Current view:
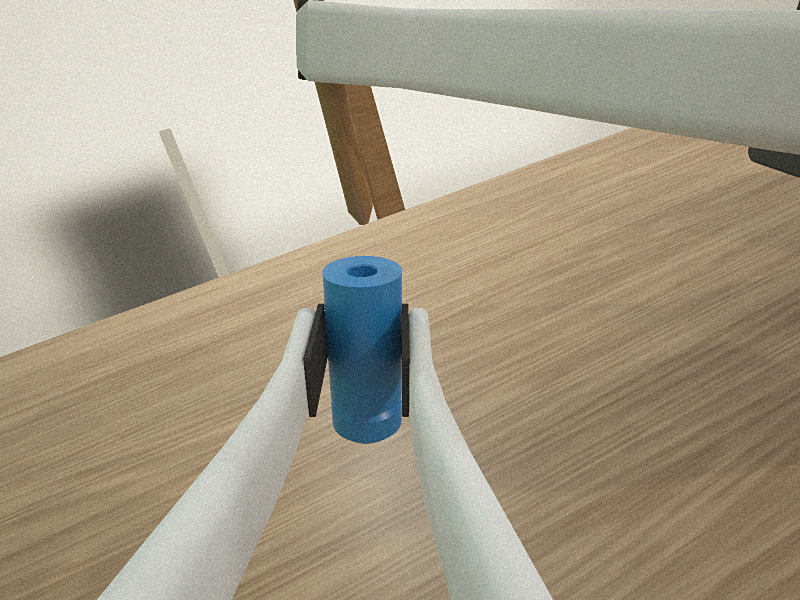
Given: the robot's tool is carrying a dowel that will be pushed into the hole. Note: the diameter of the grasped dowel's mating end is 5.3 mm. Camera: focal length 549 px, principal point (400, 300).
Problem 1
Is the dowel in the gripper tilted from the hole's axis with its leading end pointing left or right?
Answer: right
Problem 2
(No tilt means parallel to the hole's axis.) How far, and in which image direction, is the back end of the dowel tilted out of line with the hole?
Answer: 12° to the left
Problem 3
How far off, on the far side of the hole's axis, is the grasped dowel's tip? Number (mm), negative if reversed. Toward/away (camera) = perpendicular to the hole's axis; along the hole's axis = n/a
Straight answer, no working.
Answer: 12.8
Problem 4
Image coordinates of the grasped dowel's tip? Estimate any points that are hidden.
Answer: (364, 223)
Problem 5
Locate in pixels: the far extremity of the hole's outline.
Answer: (362, 264)
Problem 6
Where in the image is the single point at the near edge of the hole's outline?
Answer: (362, 276)
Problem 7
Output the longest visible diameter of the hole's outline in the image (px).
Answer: 30
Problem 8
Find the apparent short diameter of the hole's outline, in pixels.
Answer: 12
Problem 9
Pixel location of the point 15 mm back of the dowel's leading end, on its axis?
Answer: (346, 151)
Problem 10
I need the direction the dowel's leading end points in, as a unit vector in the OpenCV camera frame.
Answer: [0.20, 0.87, 0.45]
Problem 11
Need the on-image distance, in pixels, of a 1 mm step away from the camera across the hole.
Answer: 2.1
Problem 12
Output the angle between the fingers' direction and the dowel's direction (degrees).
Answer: 106
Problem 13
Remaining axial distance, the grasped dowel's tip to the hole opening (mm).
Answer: 5.1 mm
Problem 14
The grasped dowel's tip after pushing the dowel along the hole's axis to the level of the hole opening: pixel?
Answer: (364, 246)
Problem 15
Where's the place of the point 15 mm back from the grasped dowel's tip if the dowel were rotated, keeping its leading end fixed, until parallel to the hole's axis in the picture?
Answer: (361, 149)
